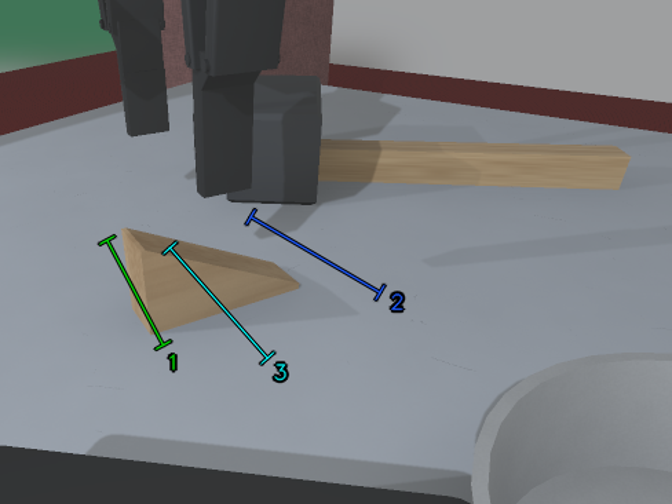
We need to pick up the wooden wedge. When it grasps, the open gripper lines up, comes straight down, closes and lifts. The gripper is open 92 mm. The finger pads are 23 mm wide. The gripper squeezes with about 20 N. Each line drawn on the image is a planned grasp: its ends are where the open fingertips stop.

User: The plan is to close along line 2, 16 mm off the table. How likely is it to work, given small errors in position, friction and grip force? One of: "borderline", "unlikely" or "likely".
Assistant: unlikely
